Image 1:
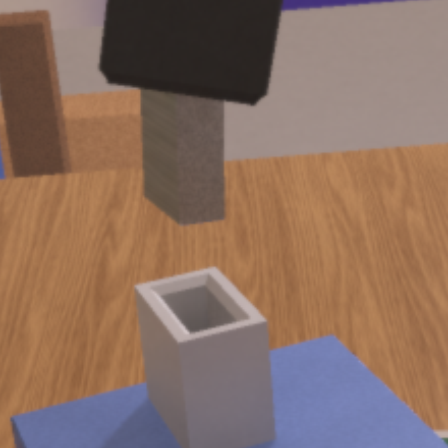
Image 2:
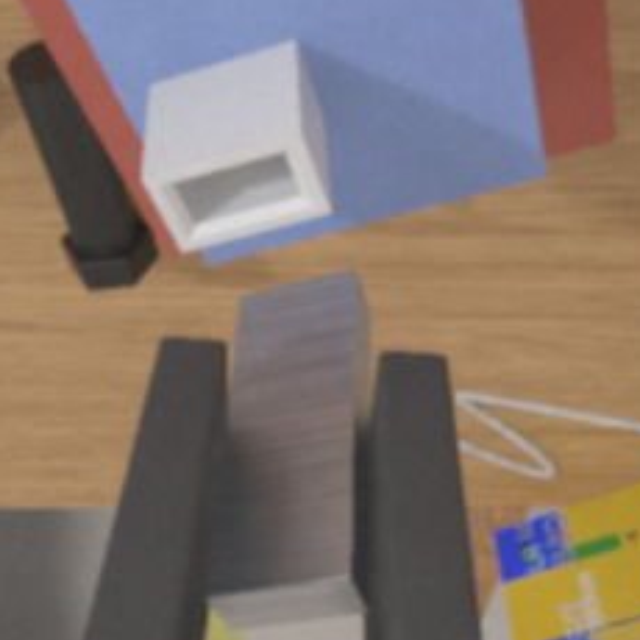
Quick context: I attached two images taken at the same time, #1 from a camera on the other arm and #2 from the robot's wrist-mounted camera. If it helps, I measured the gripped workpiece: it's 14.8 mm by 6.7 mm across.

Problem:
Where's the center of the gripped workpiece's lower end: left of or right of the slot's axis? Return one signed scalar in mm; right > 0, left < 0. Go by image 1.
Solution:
-0.8

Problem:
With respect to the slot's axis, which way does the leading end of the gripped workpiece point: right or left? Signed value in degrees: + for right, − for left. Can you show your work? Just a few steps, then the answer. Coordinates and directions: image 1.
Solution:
Leading end at (183, 208)
10 mm back along its center line: (181, 139)
If it were straight, that would be at (176, 141)
The difference has a component of 5.2 px right
At about 7.2 px/mm, that's 5.2 / 7.2 = 0.7 mm
Its tail end leans asin(0.7 / 10) = 4° that way, so its leading end points left
Answer: -4

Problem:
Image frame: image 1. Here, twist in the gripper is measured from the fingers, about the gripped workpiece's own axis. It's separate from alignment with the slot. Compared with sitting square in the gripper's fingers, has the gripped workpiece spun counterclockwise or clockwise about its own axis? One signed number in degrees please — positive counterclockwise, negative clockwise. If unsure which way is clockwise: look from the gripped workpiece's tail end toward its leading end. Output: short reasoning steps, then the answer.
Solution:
Across its leading end, its midline runs from (161, 211) to (205, 205)
Square in the fingers, that would run from (159, 209) to (207, 208)
So it's rolled about 22° counterclockwise
Answer: 22

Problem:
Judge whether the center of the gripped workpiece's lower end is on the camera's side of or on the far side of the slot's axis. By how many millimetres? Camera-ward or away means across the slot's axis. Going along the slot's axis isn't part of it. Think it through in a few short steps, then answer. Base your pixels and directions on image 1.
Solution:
Image 1: leading end at (183, 208), slot at (198, 302)
Image 2: leading end at (305, 301), slot at (238, 196)
Let g be the gap along the axis, d the offset away from image 1's camera, and s the offset to the right in image 1
s ≈ -0.8 mm
In image 1 it looks 13.5 mm out along the axis: 0.9 g + 0.44 d = 13.5
In image 2 it looks 8.4 mm across the axis (right is positive): -1.0 d - 0.06 s = 8.4
Solving: g = 19.1 mm, d = -8.4 mm
Answer: camera's side, 8.4 mm

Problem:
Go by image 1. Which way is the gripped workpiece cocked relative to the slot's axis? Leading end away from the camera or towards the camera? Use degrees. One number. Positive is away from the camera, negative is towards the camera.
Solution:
-5
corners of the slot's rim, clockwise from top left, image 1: (158, 288), (204, 277), (240, 317), (191, 329)
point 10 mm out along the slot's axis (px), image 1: (192, 243)
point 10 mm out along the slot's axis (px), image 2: (238, 247)
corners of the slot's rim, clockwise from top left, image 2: (172, 190), (285, 158), (302, 202), (194, 231)
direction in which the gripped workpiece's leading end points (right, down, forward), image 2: [0.06, -0.75, 0.66]
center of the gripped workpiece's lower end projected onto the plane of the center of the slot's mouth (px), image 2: (300, 198)
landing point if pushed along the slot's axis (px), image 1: (195, 327)
